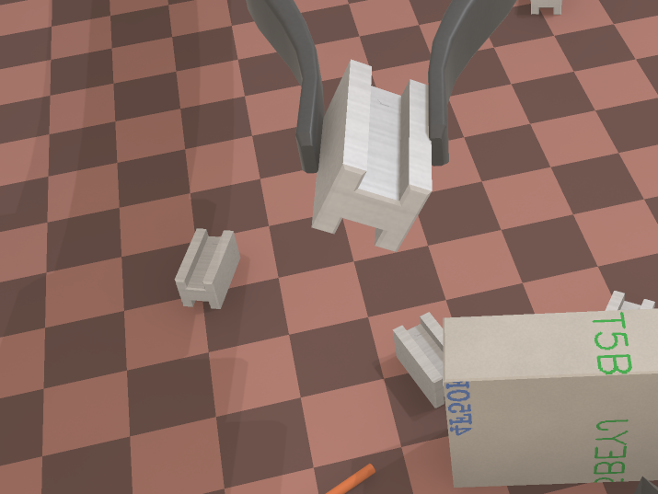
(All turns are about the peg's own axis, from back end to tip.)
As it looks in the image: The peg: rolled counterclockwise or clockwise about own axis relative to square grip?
Clockwise
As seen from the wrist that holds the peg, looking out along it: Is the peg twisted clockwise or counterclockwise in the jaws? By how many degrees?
Counterclockwise, 27°
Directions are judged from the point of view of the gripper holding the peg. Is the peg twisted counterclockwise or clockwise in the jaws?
Counterclockwise
